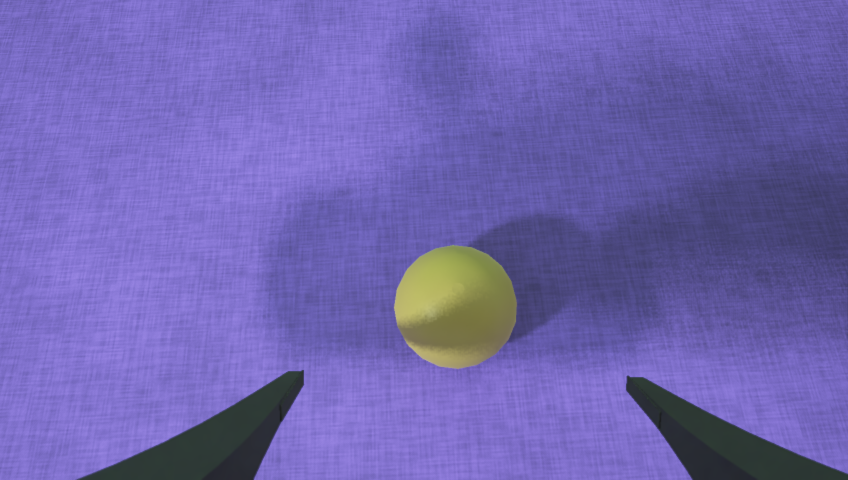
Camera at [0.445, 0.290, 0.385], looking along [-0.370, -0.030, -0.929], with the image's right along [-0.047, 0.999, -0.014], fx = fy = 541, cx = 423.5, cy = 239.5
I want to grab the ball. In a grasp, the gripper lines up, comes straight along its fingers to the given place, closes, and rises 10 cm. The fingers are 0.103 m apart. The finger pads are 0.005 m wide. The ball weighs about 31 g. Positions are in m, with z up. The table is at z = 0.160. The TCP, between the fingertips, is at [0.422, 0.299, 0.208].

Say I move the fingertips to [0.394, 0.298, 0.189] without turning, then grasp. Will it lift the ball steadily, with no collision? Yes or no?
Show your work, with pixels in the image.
Open fingertips: [321, 307] and [599, 311]
Their height above the table: 0.029 m
Way in: clear.
The fingers overlap it by 0.017 m from their tips.
Width at the pads: 0.043 m
Once gripped, the pads press on it about 15° from head-on.
Weight: about 31 g
Center of mass: [455, 306]
The pads can hold that.
Answer: Yes
